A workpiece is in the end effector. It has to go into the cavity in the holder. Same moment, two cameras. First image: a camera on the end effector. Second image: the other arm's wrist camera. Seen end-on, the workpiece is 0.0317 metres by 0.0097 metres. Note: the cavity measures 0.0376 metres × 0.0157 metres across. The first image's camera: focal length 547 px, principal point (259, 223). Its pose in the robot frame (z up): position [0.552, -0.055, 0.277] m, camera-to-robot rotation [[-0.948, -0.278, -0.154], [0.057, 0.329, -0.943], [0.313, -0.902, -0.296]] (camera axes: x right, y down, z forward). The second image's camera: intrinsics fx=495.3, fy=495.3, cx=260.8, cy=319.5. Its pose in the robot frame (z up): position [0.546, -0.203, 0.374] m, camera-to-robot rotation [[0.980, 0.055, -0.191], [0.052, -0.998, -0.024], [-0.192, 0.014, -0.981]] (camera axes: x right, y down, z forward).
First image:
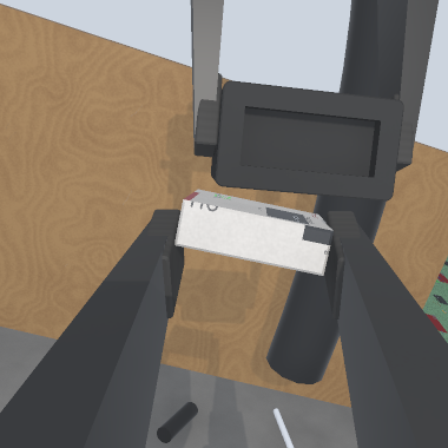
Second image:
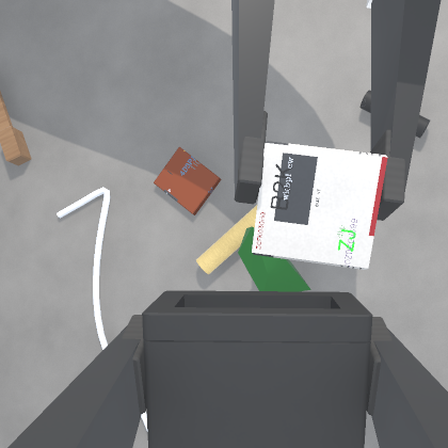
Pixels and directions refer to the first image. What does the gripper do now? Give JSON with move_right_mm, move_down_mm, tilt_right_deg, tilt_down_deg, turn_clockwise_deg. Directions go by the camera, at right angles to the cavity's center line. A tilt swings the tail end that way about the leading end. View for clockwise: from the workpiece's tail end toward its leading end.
{"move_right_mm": 16.3, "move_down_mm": -20.0, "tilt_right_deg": 7, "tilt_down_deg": 0, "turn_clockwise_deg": -6}

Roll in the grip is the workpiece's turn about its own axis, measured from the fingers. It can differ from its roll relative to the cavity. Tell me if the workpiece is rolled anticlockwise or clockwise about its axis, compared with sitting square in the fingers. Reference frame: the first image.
clockwise

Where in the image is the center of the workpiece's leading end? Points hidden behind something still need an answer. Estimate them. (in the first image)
(254, 219)

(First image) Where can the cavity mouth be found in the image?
(311, 142)

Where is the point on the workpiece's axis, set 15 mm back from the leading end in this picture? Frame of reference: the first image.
(254, 228)

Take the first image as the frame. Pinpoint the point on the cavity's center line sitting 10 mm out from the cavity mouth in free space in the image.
(319, 142)

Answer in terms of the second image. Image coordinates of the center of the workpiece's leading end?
(309, 260)

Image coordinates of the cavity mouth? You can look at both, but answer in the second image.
(257, 301)

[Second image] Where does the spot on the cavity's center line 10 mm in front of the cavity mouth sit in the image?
(258, 259)

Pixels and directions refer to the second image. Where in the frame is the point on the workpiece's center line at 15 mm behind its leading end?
(317, 206)

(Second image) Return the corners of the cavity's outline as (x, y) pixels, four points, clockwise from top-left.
(184, 294), (331, 295), (341, 308), (173, 307)

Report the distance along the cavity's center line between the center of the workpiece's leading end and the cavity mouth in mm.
7.3 mm

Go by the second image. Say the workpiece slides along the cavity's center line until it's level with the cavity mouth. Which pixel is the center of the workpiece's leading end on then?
(308, 286)

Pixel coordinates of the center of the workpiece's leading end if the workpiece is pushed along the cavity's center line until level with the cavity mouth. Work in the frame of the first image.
(251, 216)

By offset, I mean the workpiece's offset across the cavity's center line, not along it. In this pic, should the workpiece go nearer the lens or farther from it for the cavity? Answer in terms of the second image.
Nearer

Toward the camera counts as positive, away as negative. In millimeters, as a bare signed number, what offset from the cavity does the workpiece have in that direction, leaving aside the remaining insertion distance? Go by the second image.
-22.2
